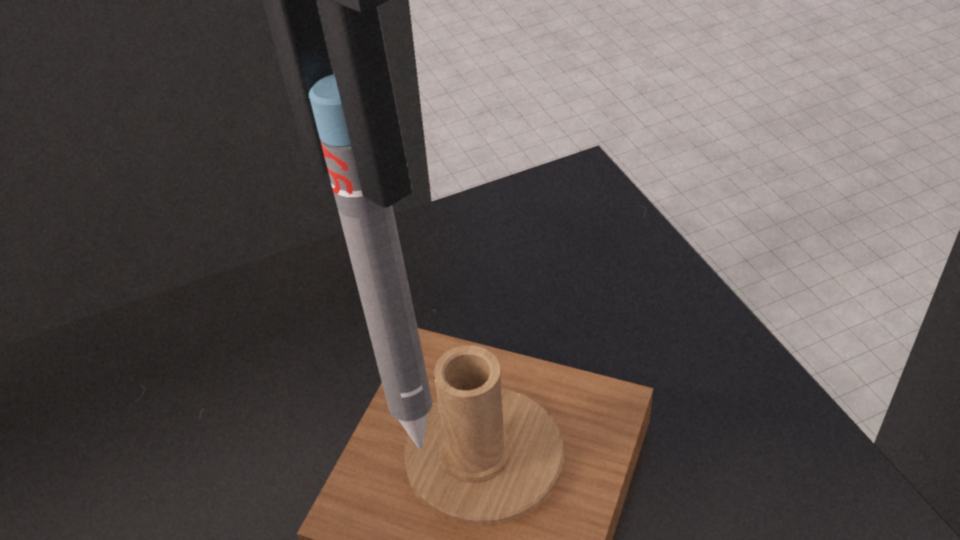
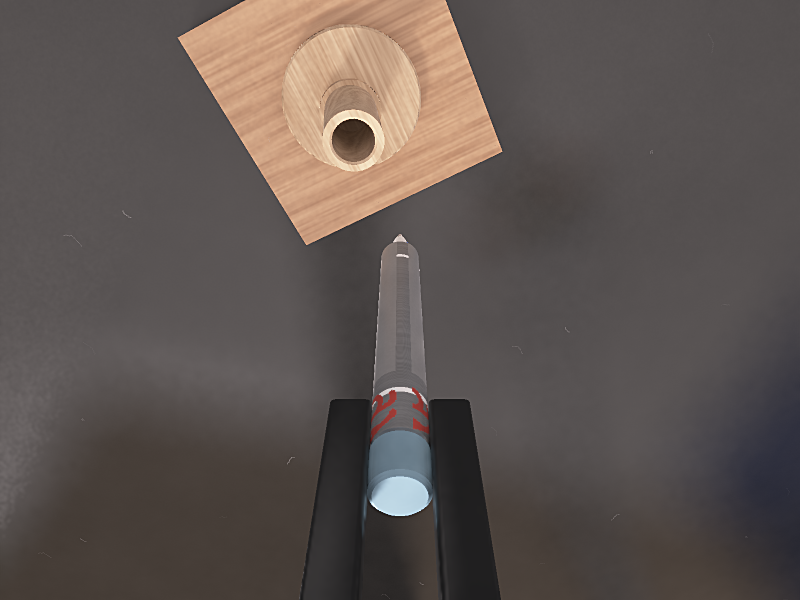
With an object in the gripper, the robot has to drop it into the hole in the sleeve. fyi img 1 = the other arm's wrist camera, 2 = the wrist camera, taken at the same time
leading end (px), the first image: [420, 447]
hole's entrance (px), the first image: [467, 370]
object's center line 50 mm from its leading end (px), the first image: [394, 332]
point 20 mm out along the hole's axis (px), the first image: [463, 331]
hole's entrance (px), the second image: [353, 141]
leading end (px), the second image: [399, 235]
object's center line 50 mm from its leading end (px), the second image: [399, 299]
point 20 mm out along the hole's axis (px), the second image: [355, 157]
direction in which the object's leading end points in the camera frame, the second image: [0.00, -0.50, 0.87]
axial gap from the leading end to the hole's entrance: 7.3 mm
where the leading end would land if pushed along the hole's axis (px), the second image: [398, 228]
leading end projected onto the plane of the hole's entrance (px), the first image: [422, 460]
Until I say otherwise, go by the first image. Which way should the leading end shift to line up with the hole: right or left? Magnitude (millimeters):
right, 18.2 mm
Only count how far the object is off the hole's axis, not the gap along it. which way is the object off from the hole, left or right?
left
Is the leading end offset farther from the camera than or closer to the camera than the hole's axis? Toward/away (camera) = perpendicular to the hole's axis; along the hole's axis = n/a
closer
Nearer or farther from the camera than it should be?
nearer
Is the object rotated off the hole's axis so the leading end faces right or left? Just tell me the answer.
right
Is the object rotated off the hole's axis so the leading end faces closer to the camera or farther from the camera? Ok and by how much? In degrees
closer, 5 degrees
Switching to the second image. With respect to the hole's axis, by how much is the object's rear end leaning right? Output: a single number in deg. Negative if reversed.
-5
